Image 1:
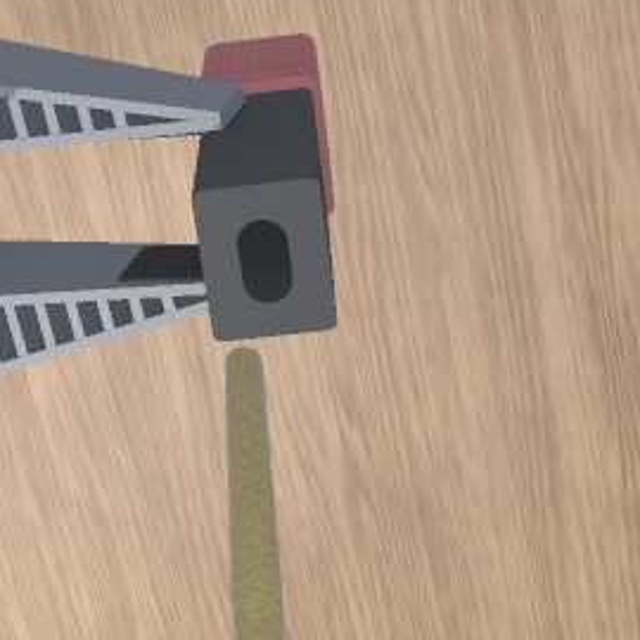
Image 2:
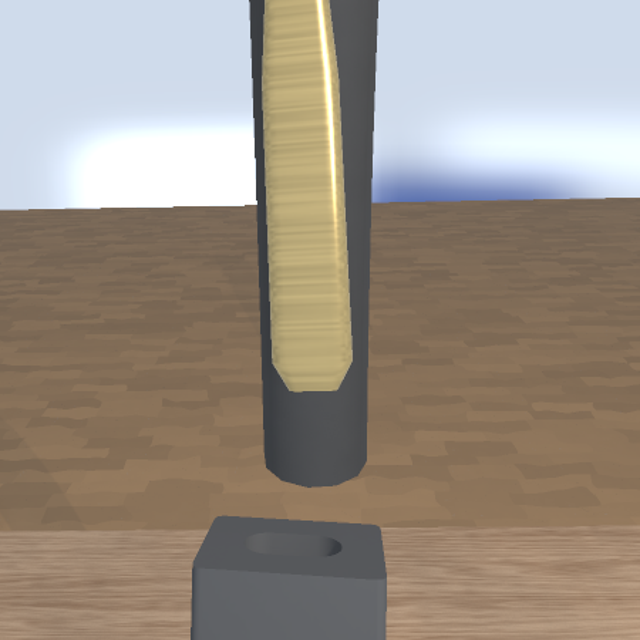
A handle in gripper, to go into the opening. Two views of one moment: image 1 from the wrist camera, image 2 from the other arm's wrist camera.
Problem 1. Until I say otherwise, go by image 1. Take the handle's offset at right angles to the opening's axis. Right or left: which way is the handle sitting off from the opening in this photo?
left
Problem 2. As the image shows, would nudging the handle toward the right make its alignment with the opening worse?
No
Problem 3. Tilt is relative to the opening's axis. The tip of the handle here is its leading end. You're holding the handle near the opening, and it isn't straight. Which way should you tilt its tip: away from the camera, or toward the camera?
toward
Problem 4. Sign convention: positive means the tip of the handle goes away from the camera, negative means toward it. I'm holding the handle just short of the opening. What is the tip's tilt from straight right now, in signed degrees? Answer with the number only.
4
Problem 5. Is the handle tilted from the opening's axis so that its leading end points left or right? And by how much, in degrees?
left, 3 deg
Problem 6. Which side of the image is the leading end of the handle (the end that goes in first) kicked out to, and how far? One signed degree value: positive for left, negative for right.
3°
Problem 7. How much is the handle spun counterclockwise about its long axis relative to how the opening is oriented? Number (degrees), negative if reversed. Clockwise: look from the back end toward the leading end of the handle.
-4
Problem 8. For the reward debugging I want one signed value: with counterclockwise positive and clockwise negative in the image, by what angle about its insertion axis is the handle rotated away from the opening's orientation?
-4°
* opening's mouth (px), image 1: (265,261)
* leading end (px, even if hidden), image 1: (244,370)
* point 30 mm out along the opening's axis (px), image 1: (263,382)
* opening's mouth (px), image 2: (292,544)
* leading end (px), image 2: (313,389)
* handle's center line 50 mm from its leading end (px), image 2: (298,51)
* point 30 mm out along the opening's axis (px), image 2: (296,337)
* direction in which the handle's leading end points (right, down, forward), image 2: [0.04, 0.99, -0.11]
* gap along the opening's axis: 23.0 mm
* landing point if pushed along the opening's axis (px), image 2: (310,554)
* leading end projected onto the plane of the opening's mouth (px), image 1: (247,279)
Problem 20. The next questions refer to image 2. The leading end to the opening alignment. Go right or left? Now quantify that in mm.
left, 2.6 mm
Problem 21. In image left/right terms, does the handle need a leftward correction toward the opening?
Yes
